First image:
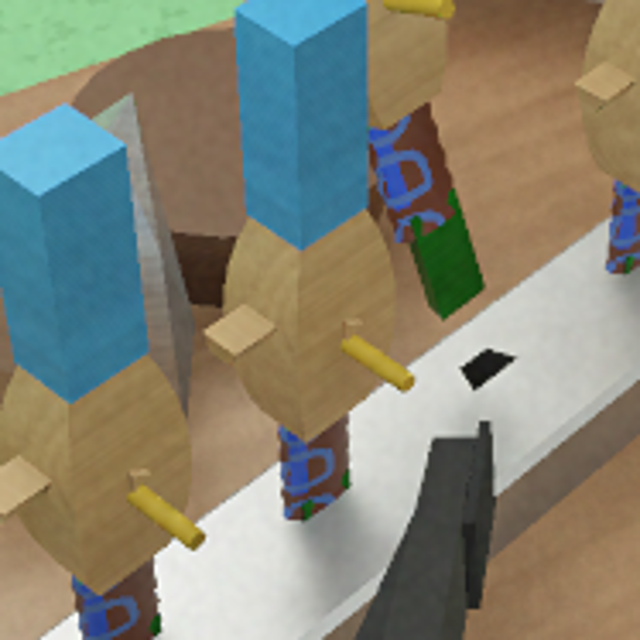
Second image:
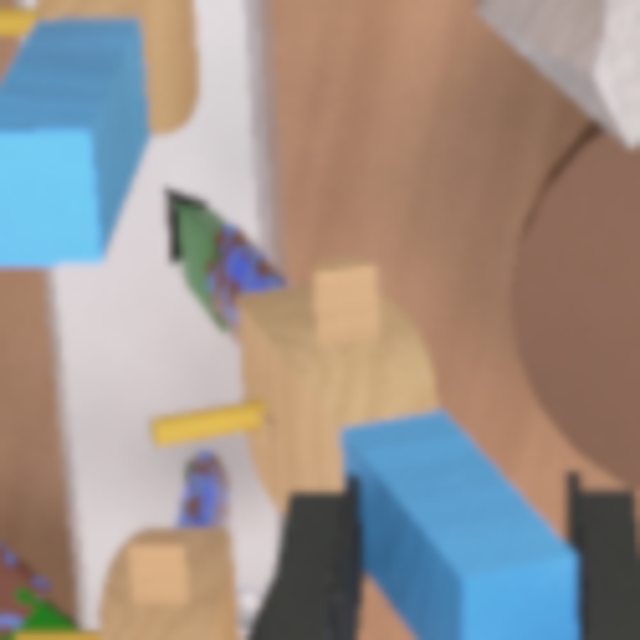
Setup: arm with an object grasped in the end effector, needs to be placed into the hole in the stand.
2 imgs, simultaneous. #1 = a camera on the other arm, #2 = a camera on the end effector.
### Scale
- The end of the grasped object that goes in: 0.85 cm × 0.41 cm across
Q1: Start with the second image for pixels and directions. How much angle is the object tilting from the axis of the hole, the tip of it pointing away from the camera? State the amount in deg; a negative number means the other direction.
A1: 9

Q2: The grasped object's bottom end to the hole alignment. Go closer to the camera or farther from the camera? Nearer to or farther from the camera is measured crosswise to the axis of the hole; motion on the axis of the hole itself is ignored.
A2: Farther

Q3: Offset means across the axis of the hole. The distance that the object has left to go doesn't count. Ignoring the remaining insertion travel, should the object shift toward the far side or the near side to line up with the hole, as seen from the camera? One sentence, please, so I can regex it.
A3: It should shift toward the far side.
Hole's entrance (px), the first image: (484, 366)
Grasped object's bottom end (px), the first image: (454, 302)
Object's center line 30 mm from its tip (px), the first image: (390, 101)
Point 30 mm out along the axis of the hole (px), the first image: (493, 201)
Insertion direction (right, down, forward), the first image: [-0.08, 0.68, 0.72]
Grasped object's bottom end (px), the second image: (199, 238)
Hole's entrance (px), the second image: (188, 226)
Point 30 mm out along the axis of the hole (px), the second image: (152, 341)
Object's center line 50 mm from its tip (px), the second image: (352, 426)
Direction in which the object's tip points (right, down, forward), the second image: [-0.34, -0.39, 0.85]
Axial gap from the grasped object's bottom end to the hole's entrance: 13 mm
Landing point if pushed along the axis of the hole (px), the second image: (212, 193)
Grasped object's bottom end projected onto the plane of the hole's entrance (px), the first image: (451, 369)

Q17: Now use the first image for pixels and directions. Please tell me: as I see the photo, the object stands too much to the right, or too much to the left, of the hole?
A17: Too much to the left

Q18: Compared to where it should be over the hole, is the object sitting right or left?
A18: left

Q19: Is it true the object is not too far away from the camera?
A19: Yes
